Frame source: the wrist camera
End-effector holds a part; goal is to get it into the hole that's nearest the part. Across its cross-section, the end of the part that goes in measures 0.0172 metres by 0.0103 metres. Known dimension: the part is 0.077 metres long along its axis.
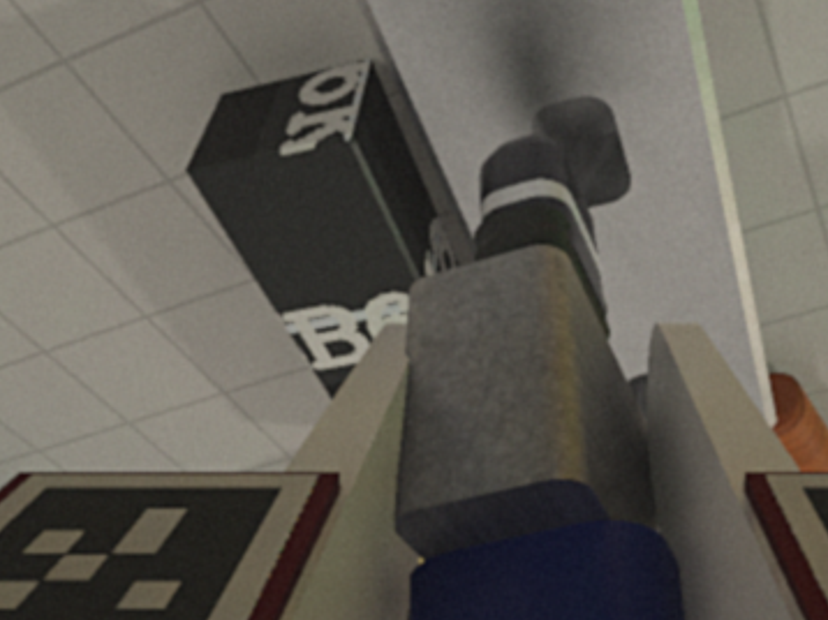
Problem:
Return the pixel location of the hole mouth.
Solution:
[582, 155]
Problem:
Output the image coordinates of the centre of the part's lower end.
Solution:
[536, 177]
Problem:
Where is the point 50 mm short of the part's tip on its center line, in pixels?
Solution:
[567, 578]
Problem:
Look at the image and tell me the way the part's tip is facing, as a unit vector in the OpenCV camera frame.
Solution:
[-0.05, -0.71, 0.70]
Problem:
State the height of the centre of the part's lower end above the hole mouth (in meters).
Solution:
0.010 m
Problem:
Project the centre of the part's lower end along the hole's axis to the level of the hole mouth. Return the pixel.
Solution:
[536, 132]
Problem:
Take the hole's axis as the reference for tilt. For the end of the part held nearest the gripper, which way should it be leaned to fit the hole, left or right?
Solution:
left
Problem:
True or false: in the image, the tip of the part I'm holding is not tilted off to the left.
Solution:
False
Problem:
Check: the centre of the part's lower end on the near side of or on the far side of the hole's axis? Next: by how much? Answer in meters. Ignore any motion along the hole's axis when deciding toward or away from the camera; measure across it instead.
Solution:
Near side, 0.004 m
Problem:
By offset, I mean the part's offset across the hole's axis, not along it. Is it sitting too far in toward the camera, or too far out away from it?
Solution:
Too far in toward the camera
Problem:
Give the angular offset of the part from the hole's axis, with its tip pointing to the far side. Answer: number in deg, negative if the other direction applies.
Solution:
-4
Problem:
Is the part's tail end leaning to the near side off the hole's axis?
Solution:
No
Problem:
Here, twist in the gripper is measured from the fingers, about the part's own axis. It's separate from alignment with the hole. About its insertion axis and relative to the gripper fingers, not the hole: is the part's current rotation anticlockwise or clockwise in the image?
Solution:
anticlockwise
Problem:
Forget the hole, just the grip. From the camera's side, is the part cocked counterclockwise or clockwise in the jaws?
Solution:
counterclockwise
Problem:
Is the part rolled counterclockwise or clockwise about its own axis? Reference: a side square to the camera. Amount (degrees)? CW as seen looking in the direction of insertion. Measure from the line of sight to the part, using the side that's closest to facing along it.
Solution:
Counterclockwise, 16°
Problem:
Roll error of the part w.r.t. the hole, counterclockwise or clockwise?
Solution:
Counterclockwise
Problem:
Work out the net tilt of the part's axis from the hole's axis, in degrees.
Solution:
5°
